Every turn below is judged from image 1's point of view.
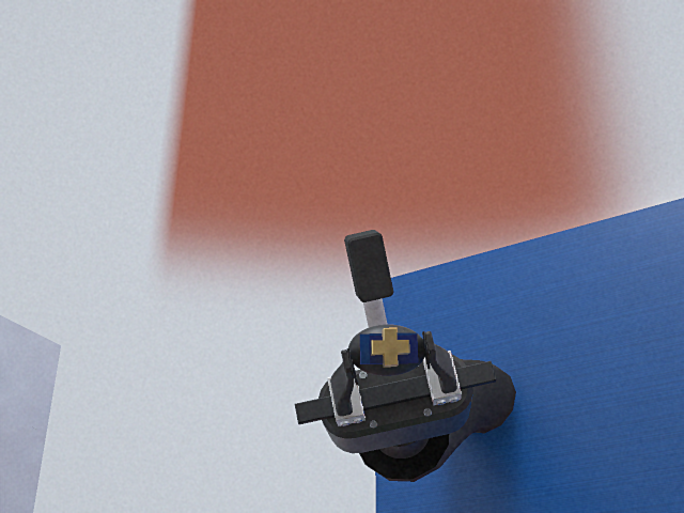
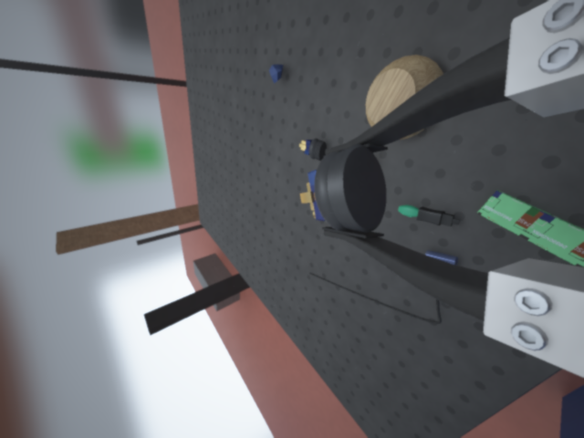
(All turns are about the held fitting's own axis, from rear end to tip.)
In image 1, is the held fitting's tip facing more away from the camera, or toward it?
toward

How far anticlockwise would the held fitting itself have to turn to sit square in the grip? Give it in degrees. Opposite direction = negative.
+11
